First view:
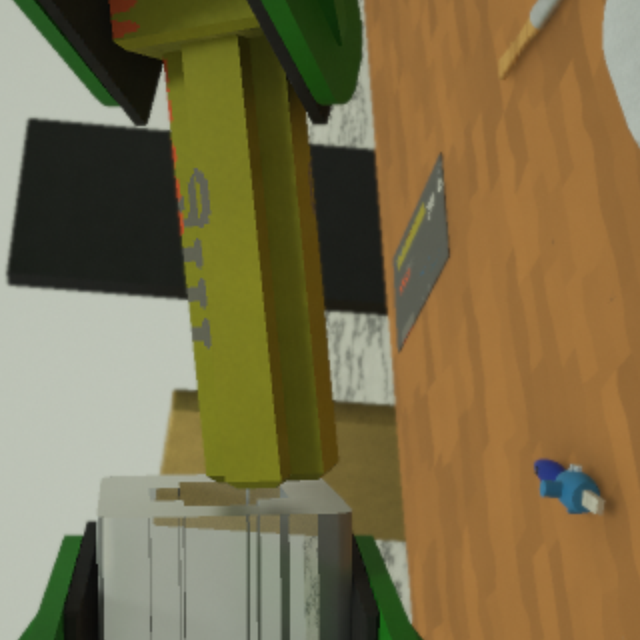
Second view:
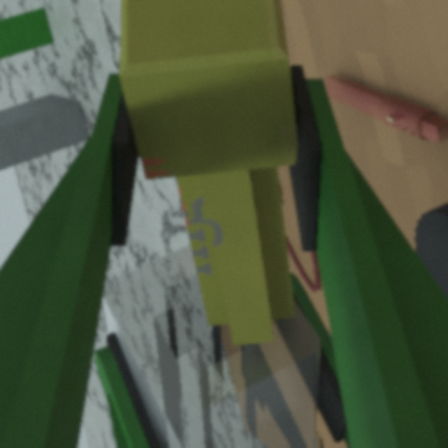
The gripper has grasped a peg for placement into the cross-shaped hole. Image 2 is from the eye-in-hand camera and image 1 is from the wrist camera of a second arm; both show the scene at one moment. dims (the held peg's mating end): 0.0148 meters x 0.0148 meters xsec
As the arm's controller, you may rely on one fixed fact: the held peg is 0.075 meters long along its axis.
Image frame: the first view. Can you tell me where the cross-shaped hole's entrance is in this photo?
(217, 493)

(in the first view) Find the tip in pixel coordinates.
(273, 477)

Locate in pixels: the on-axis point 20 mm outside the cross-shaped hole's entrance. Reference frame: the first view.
(215, 332)

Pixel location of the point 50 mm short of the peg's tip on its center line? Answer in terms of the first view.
(232, 61)

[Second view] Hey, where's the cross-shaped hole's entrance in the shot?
(208, 315)

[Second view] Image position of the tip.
(250, 306)

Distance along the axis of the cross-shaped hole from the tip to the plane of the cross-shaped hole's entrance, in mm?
2.4 mm

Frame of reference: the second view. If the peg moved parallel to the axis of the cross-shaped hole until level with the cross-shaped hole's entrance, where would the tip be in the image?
(251, 313)

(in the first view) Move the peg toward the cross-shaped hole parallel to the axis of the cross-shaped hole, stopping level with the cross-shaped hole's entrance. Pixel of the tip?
(273, 496)

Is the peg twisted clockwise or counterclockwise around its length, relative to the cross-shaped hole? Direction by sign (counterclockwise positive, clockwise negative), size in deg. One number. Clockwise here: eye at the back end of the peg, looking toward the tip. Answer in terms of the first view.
-25

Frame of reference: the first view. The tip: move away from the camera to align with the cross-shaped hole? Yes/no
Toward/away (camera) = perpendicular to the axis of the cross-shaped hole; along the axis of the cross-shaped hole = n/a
Yes

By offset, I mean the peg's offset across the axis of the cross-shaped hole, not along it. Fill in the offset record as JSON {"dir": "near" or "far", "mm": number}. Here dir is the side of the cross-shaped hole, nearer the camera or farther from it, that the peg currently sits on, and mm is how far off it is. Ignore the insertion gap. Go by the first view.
{"dir": "near", "mm": 2.5}

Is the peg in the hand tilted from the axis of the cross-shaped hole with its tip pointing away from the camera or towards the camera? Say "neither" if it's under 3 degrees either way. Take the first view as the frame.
neither

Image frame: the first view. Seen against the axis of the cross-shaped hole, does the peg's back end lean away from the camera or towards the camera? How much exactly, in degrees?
Towards, 1 degree

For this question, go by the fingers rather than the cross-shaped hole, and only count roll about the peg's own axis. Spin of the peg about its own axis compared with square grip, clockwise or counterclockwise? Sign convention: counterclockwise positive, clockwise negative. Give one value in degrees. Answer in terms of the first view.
3

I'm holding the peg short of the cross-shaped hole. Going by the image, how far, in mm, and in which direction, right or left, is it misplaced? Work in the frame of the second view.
7.4 mm, right

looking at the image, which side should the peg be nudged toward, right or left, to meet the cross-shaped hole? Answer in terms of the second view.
left
